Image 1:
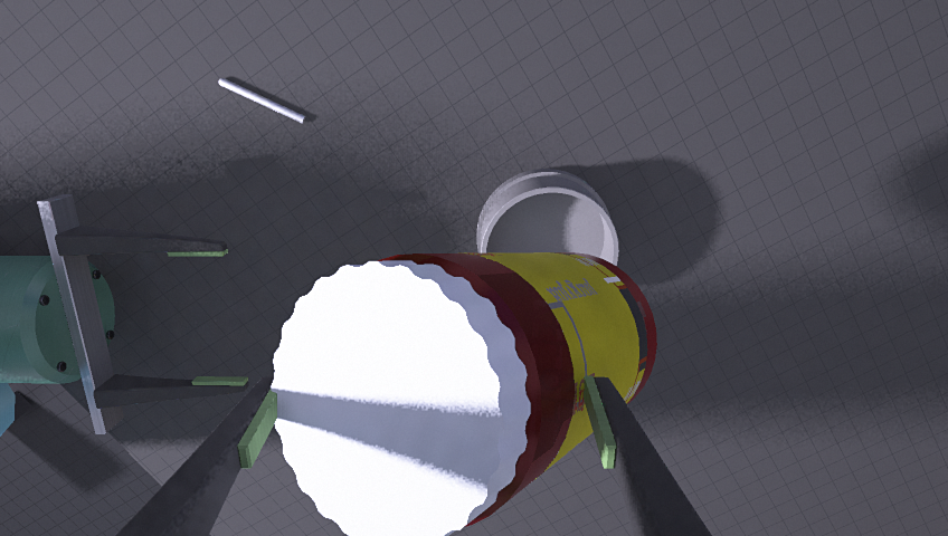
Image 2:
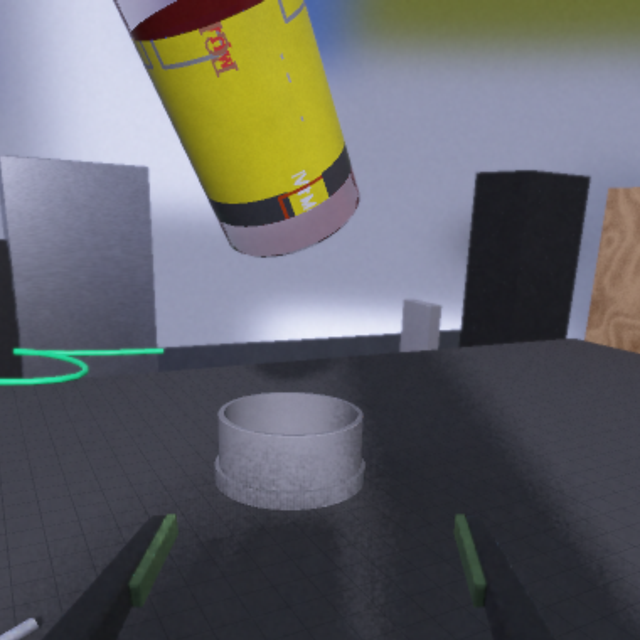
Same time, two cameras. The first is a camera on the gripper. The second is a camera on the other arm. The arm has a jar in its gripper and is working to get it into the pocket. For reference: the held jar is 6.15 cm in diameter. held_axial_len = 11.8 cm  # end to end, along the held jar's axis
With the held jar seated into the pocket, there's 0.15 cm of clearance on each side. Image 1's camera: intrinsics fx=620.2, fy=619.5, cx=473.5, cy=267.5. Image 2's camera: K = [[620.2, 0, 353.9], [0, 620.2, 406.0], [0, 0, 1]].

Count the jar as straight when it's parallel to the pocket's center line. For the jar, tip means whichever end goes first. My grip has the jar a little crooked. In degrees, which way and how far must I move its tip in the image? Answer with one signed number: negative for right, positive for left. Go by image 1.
21°
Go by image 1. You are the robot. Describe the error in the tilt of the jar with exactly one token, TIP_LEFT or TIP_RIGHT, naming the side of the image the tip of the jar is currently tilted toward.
TIP_RIGHT
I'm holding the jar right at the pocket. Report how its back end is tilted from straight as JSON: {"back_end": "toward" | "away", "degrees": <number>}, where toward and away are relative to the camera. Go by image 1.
{"back_end": "toward", "degrees": 27}
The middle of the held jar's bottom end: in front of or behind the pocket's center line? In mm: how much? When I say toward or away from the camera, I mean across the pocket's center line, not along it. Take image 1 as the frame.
0.8 mm in front
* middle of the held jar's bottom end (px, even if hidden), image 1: (573, 335)
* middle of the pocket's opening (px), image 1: (549, 254)
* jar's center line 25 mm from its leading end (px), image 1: (548, 344)
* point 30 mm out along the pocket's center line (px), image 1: (557, 276)
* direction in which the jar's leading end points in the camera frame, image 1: [0.48, -0.02, 0.88]
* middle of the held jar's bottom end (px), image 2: (293, 218)
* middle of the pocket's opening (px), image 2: (291, 411)
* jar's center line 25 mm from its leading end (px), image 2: (273, 165)
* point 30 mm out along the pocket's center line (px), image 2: (292, 351)
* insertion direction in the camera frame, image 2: [-0.05, 0.95, 0.29]
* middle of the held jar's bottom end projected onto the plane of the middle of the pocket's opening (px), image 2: (290, 412)
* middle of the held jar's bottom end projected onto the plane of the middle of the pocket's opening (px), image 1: (547, 254)
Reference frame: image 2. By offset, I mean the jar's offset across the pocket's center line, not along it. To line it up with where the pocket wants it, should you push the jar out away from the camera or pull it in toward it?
Push out
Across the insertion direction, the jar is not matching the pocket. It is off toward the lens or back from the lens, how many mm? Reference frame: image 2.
Toward the lens, 1.1 mm.
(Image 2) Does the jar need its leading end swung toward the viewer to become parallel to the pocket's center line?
yes
